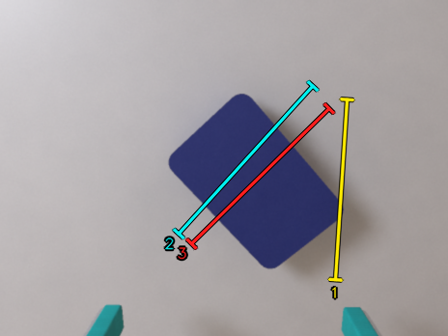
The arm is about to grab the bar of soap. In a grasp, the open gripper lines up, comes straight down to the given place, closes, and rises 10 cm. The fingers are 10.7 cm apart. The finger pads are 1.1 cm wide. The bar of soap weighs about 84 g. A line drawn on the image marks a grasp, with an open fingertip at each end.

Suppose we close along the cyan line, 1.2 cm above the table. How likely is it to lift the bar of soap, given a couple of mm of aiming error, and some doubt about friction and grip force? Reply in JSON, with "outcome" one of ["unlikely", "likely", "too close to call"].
{"outcome": "likely"}
